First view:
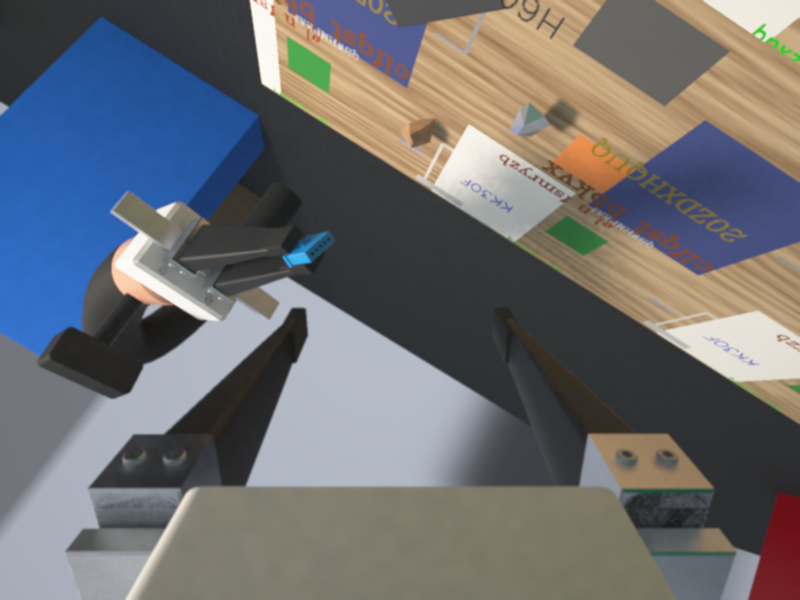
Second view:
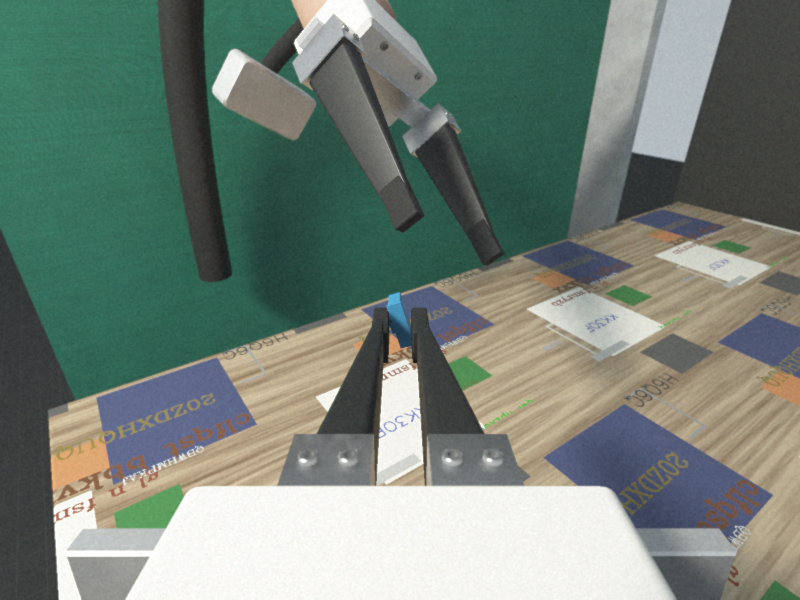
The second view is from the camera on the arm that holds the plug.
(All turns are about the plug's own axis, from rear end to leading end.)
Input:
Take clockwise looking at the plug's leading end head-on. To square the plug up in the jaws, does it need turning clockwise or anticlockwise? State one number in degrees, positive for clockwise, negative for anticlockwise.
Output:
-18
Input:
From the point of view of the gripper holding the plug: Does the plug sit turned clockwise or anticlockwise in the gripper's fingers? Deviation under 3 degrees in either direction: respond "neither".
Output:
anticlockwise
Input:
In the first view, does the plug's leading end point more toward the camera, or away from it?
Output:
toward
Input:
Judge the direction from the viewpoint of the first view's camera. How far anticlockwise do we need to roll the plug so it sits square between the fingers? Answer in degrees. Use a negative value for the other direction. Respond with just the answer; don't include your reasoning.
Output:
18
